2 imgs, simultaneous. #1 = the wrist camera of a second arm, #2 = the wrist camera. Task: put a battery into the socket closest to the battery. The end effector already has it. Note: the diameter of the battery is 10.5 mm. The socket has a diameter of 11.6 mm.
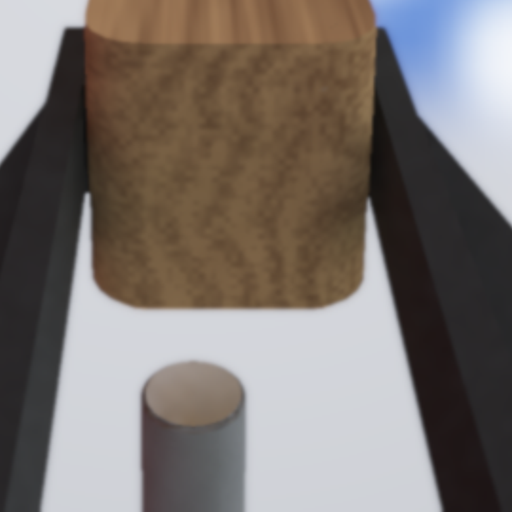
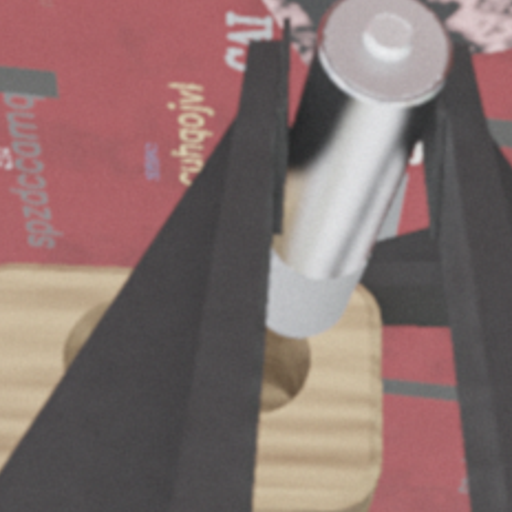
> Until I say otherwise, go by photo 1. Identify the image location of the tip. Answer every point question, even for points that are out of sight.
(193, 392)

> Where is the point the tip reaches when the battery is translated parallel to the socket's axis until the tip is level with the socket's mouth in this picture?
(193, 246)

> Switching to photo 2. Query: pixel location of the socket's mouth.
(258, 358)

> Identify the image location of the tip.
(298, 286)

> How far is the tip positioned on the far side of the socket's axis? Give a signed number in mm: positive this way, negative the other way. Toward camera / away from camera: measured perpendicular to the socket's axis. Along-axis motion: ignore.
+1.1

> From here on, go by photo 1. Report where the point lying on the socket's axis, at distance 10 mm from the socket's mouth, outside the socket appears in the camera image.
(203, 310)

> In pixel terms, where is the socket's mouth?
(203, 223)

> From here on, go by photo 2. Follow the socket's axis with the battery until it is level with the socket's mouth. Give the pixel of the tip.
(290, 350)

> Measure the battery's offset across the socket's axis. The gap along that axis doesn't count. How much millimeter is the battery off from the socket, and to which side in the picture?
3.4 mm to the right

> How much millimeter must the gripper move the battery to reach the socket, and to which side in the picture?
3.4 mm to the left

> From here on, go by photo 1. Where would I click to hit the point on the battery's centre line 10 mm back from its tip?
(193, 482)

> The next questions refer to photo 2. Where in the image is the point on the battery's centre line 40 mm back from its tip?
(376, 71)

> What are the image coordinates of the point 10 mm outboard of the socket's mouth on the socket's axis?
(261, 321)
